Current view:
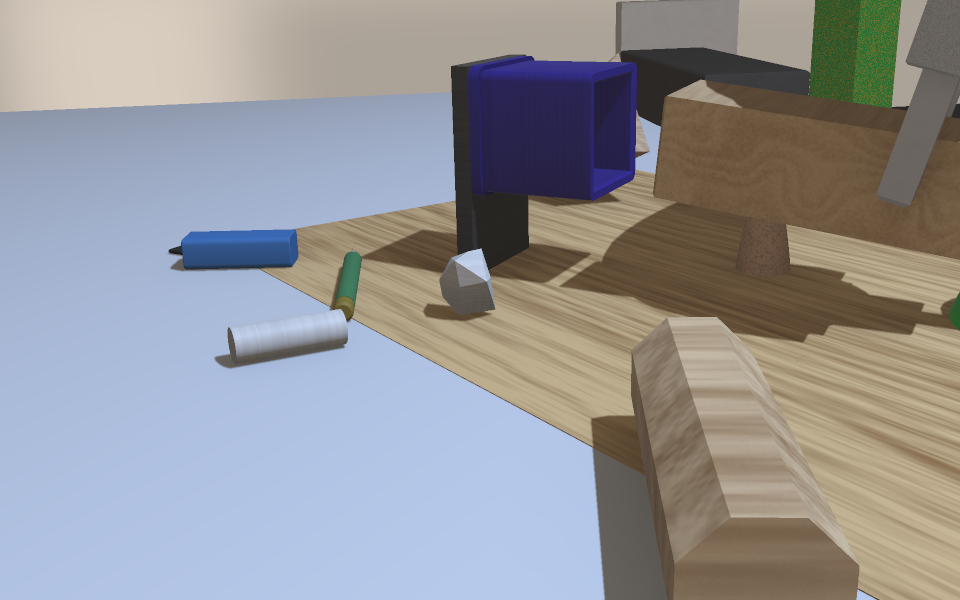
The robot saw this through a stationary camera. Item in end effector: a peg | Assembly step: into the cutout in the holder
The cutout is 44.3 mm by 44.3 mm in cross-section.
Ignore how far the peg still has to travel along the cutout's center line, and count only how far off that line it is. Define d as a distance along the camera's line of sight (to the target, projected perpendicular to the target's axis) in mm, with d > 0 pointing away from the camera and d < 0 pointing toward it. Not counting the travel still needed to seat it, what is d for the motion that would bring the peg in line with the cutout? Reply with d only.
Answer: 10.2
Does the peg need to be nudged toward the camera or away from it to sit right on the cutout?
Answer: Away from it
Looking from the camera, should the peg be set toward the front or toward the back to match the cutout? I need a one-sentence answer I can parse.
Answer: It should be set toward the back.
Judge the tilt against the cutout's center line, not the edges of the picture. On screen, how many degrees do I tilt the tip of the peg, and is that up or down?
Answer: 7°, down
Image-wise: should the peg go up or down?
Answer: Up
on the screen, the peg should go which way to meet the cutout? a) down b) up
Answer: b
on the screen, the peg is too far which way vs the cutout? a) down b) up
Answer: a
